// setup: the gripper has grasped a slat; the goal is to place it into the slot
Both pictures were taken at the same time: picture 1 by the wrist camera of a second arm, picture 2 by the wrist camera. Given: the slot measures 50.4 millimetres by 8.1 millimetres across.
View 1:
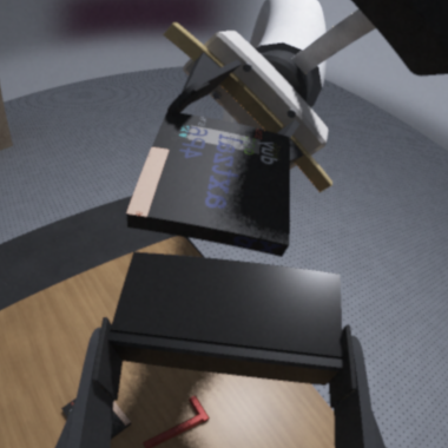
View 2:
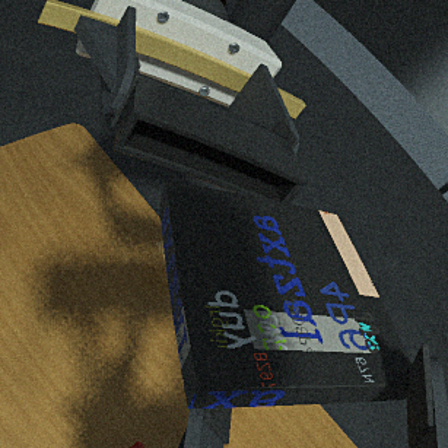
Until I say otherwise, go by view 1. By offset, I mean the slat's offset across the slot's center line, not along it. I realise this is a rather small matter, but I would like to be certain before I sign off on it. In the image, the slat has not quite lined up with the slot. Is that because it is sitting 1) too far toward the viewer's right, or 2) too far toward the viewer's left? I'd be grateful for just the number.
2
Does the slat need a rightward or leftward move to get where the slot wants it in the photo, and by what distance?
Rightward, 9.7 mm
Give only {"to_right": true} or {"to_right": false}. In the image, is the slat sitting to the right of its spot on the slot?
{"to_right": false}
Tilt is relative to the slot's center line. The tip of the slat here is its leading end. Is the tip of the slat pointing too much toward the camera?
No
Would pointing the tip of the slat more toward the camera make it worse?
No
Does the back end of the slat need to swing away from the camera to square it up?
Yes
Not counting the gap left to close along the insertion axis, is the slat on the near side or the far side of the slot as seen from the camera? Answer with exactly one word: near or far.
far
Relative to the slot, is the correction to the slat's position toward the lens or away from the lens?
Toward the lens
